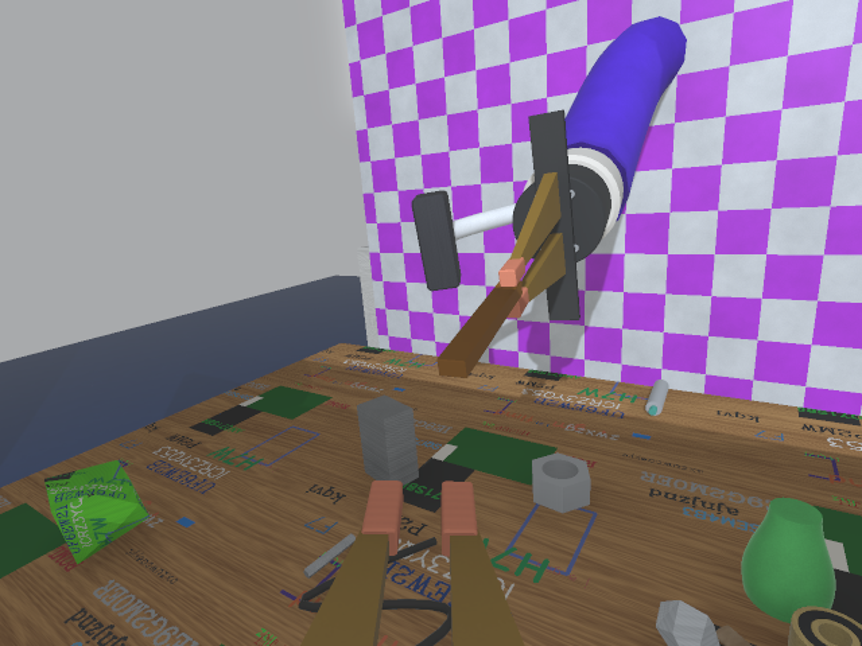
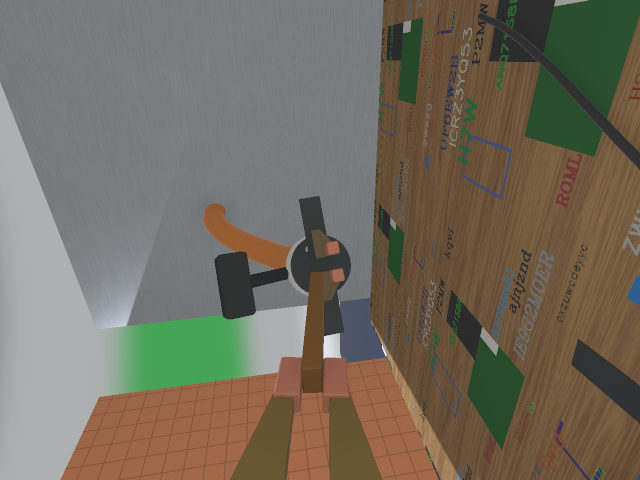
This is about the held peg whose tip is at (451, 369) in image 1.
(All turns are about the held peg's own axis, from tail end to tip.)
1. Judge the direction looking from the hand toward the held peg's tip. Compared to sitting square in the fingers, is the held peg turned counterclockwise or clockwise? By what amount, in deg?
3.0° counterclockwise
